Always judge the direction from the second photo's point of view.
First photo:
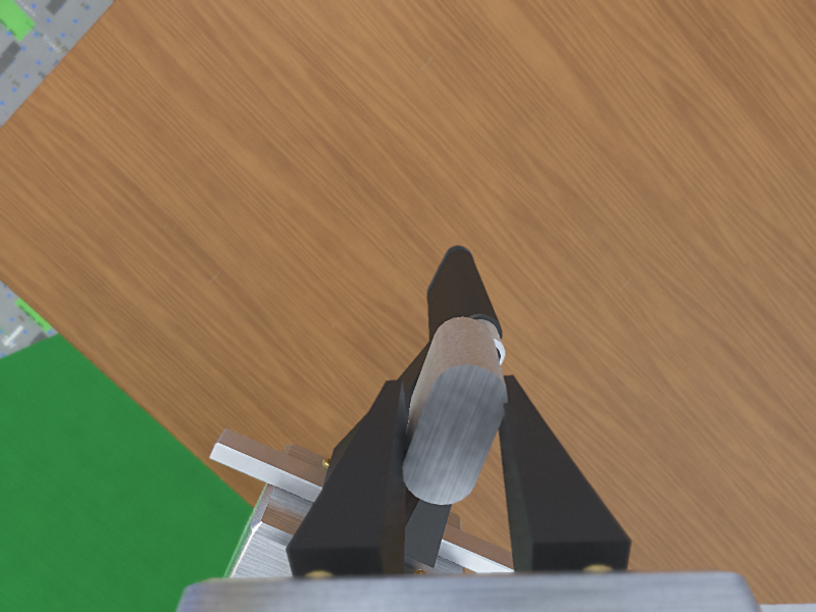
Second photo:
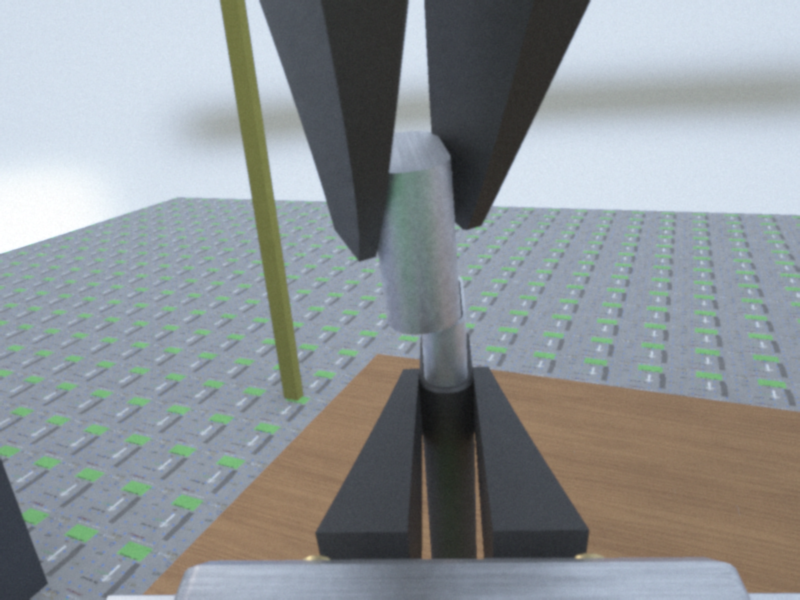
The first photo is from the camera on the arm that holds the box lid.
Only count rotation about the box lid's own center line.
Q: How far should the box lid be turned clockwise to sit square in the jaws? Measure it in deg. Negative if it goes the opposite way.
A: -22

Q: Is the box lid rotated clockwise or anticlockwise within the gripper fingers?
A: Clockwise
